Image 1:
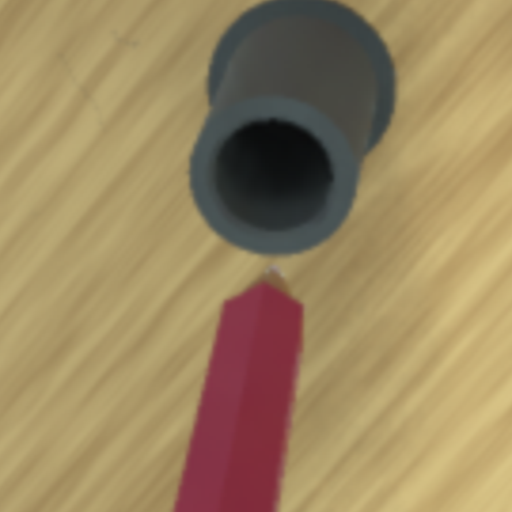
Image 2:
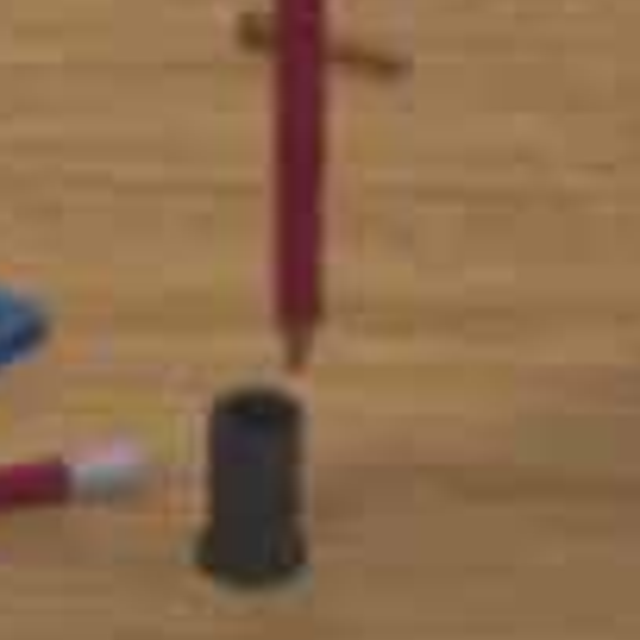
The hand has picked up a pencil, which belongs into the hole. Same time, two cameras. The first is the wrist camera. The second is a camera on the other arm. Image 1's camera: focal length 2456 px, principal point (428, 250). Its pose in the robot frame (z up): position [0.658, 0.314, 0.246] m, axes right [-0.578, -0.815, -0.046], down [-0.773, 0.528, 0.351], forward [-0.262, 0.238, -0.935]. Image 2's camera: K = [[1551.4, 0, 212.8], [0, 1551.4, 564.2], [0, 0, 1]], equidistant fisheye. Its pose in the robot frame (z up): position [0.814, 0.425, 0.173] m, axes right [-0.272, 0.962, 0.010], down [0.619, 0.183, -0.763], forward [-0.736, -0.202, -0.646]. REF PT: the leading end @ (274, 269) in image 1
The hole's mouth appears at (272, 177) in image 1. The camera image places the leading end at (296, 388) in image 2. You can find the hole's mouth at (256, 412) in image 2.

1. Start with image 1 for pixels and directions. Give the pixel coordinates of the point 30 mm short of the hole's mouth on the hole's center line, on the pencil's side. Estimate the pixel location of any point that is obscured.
(234, 295)
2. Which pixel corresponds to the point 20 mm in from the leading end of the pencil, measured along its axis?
(258, 350)
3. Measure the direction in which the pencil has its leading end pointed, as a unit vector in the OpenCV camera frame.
[0.01, -0.35, 0.94]
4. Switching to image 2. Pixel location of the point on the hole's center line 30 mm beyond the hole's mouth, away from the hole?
(261, 251)
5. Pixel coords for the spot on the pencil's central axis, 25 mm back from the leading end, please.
(298, 253)
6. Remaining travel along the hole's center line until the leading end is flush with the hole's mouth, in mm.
1.3 mm
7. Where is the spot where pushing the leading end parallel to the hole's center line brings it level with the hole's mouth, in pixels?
(296, 394)
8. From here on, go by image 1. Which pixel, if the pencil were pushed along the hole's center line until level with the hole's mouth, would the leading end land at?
(275, 264)
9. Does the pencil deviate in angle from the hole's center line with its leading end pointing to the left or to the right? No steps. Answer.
Left
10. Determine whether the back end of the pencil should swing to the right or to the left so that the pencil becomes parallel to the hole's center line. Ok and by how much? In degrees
2 degrees left
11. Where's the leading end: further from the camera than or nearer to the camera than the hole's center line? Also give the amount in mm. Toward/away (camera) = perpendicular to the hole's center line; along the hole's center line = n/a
8.2 mm further
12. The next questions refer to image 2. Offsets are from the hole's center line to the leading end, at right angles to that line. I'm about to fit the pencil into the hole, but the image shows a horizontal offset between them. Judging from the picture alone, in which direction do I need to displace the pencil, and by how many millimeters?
Left, 6.4 mm.
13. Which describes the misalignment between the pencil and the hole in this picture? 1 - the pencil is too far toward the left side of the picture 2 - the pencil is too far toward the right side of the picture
2
